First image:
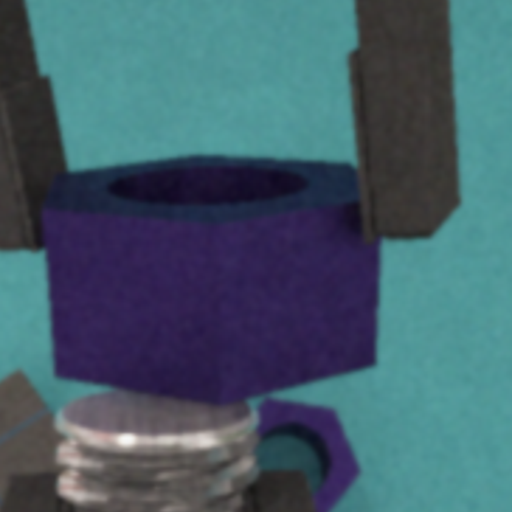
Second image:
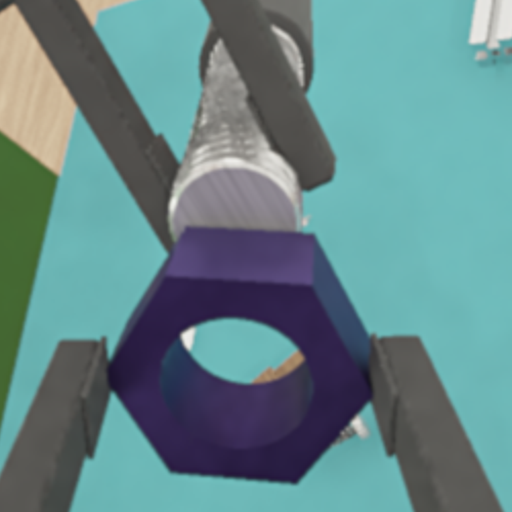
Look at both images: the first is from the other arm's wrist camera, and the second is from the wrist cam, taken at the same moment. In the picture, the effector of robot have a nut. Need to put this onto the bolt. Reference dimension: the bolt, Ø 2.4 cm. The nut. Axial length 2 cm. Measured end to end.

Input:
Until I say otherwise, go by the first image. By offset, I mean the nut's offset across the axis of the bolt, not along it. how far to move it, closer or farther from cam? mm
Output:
closer, 17.9 mm

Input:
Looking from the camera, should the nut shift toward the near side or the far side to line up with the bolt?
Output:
Near side

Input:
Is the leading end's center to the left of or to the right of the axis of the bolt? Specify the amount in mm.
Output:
right, 6.5 mm

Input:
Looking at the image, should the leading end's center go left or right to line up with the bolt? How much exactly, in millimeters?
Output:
left, 6.5 mm

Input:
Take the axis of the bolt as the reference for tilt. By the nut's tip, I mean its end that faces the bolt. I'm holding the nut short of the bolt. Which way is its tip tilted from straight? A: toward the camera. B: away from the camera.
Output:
B

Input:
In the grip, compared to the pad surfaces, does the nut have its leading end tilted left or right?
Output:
left
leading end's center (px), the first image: (209, 343)
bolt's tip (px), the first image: (156, 409)
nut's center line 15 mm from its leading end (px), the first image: (208, 228)
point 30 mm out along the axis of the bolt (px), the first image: (152, 139)
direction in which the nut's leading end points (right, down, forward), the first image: [0.04, 0.92, 0.39]
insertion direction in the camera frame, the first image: [0.02, 0.96, 0.28]
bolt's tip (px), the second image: (234, 224)
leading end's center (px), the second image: (246, 326)
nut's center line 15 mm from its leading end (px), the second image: (238, 369)
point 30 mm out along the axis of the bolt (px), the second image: (220, 323)
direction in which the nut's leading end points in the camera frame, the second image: [0.14, -0.48, 0.86]
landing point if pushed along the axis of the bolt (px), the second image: (247, 314)
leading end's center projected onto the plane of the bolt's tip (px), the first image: (209, 373)
